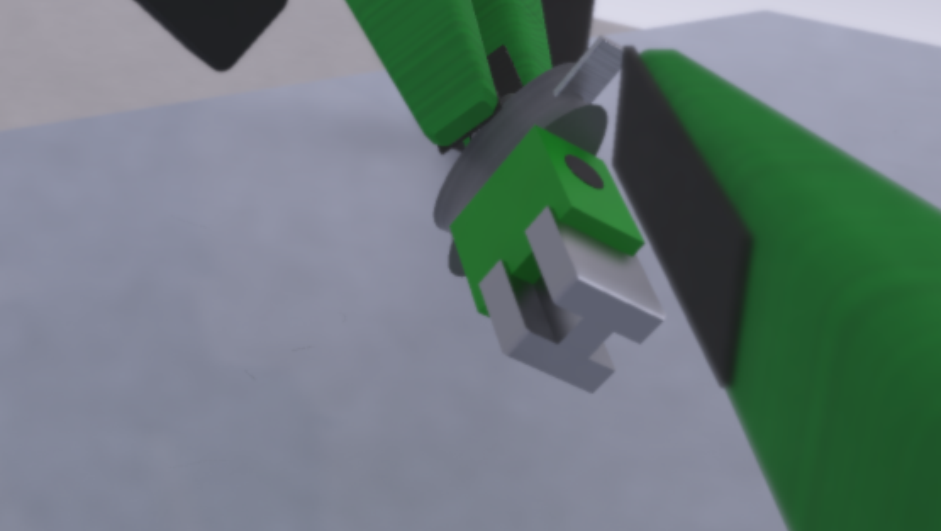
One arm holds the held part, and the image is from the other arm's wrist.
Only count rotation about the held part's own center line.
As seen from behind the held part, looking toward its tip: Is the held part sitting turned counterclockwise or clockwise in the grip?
clockwise

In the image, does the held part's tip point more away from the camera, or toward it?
toward
